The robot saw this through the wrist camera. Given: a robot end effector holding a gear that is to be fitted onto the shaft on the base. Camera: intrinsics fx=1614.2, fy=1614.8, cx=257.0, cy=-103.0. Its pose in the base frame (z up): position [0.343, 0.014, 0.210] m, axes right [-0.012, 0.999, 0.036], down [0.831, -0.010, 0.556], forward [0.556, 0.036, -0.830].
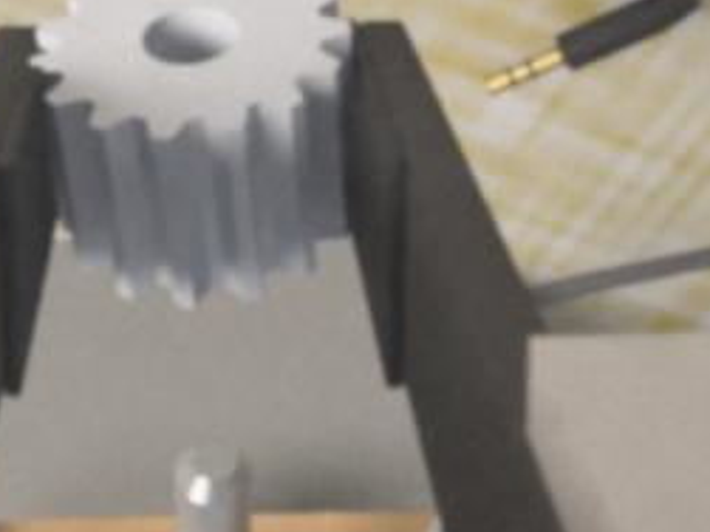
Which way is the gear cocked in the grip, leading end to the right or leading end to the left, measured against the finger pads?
right
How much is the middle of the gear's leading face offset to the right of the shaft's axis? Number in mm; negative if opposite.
-0.2
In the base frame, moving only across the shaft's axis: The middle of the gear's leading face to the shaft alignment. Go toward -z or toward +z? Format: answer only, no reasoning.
-z
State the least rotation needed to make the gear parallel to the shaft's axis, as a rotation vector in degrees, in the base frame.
[0, 3, -5]
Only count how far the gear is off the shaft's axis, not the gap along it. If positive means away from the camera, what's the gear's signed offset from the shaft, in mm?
-0.7 mm
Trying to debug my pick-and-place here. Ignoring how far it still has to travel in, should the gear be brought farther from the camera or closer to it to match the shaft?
Farther
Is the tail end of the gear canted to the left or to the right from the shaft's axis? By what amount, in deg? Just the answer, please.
left, 5°
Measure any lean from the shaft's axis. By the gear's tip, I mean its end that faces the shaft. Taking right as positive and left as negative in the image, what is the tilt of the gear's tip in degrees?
5°
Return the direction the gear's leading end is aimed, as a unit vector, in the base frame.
[0.99, 0.09, 0.06]
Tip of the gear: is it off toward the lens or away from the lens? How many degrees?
Toward the lens, 3°
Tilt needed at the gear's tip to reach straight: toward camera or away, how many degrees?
Away, 3°
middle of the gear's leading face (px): (210, 198)
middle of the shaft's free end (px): (213, 461)
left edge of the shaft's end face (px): (190, 461)
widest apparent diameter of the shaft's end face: 46 px
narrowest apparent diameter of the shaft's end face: 38 px
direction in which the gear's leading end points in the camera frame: [0.08, 0.86, 0.51]
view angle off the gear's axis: 49°
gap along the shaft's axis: 40.3 mm
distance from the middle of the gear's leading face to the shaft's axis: 0.8 mm
